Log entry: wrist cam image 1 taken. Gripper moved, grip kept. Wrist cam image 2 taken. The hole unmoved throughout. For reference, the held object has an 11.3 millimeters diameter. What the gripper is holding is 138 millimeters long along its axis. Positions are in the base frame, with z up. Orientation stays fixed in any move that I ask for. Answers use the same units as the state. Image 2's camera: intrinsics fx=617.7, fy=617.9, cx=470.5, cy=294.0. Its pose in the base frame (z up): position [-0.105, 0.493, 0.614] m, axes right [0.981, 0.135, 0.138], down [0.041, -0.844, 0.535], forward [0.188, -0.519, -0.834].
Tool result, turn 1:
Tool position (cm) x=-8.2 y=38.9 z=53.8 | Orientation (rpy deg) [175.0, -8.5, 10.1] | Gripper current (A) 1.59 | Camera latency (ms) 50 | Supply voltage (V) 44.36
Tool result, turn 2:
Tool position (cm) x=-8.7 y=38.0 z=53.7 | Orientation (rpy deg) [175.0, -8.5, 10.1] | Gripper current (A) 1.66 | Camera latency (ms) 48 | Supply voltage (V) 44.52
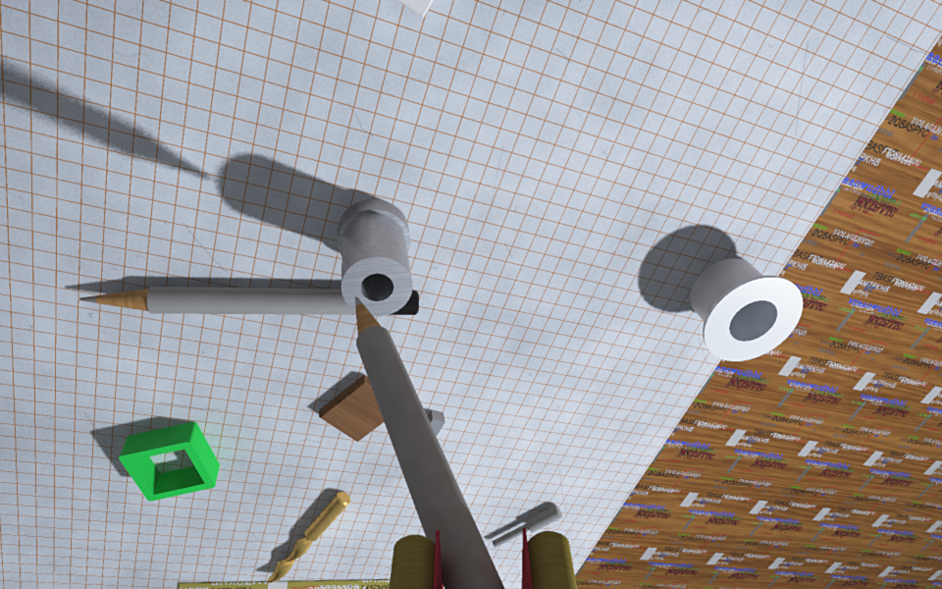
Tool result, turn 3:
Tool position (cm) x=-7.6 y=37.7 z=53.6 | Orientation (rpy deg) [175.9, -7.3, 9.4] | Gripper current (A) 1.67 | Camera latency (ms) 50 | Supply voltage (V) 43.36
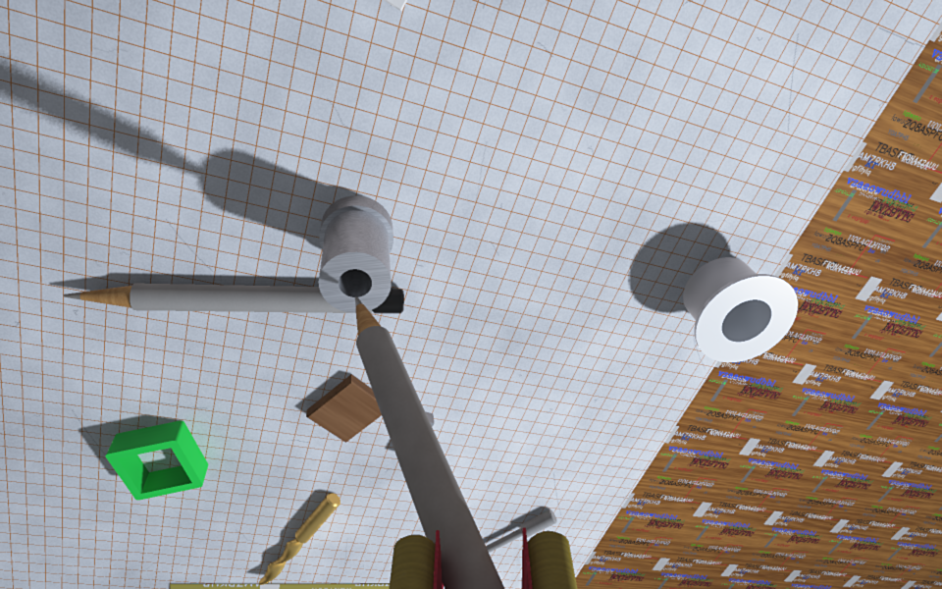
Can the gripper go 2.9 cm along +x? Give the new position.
x=-4.7 y=37.7 z=53.6
